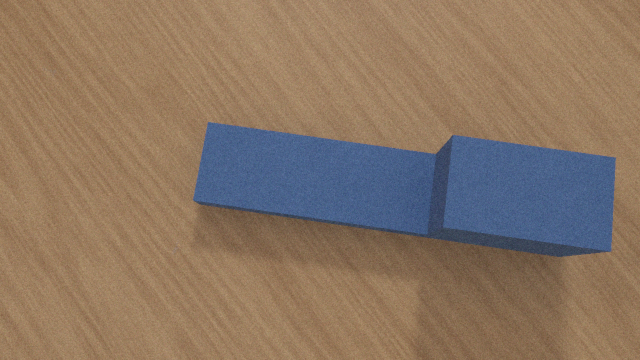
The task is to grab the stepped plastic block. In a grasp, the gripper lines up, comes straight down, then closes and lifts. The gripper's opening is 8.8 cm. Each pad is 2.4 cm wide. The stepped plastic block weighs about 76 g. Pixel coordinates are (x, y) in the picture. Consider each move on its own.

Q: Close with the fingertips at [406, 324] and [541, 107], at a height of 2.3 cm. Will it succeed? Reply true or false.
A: true

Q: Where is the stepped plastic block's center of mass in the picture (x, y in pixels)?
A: [444, 193]

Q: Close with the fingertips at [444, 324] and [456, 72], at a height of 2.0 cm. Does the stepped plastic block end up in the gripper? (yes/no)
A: yes

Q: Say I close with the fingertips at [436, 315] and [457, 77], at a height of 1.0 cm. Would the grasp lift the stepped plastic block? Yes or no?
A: Yes

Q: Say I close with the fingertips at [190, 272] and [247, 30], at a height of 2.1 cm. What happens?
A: The fingers miss it, and close on air.
